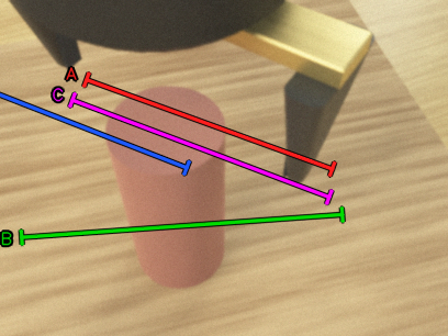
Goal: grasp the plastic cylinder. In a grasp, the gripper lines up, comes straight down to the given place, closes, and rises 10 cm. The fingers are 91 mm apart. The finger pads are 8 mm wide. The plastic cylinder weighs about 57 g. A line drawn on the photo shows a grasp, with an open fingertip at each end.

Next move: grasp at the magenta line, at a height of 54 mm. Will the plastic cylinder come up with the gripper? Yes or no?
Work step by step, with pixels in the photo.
Open fingertips: (72, 100) and (329, 197)
Way in: clear.
The fingers overlap it by 15 mm from their tips.
Width at the pads: 31 mm
Once gripped, the pads press on it about 20° from head-on.
Weight: about 57 g
Center of mass: (174, 198), 9 mm horizontally from the middle of where it's gripped
The pads can hold that.
Answer: Yes
